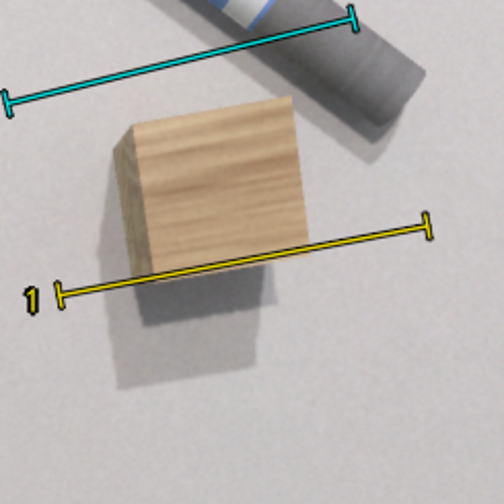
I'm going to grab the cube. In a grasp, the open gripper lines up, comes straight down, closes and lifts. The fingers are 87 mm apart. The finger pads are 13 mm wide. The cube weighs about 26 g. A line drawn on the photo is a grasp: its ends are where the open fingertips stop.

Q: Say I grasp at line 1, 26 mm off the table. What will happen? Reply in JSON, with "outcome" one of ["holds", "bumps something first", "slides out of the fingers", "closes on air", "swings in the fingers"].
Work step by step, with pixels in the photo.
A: Open fingertips: (59, 295) and (427, 226)
Way in: clear.
The fingers overlap it by 10 mm from their tips.
Width at the pads: 35 mm
Once gripped, the pads press on it head-on.
Weight: about 26 g
Center of mass: (204, 198), 15 mm horizontally from the middle of where it's gripped
The pads can hold that.
Answer: {"outcome": "holds"}
